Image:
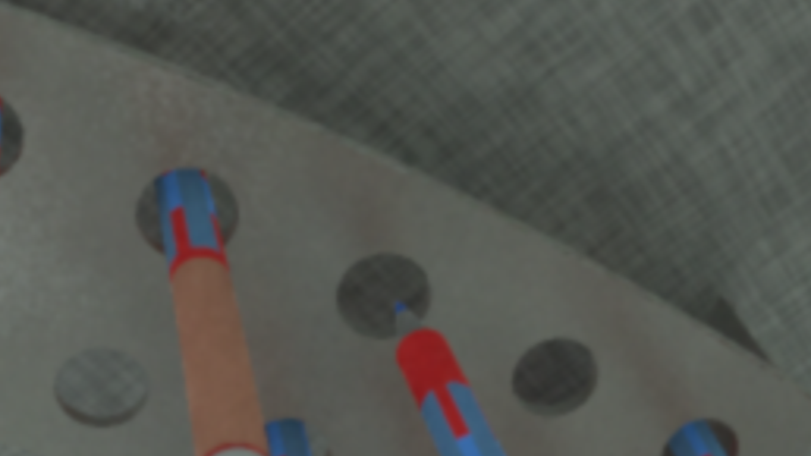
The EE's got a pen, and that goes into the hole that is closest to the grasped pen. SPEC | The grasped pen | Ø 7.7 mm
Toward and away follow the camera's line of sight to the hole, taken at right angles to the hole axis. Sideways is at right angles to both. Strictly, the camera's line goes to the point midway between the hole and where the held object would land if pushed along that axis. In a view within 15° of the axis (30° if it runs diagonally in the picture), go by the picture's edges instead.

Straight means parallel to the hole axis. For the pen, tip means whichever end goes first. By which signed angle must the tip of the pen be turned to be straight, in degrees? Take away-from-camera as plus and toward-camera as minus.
+8°
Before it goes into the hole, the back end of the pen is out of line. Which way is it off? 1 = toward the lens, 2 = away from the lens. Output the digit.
2
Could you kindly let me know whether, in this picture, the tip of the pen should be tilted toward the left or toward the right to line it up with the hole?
The tip should be tilted toward the right.
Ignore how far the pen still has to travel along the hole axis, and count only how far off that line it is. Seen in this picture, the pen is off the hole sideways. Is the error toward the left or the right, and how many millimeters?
Toward the right, 1 mm
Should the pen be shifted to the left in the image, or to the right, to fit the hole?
It should be shifted to the left.
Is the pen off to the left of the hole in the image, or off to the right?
It's off to the right.
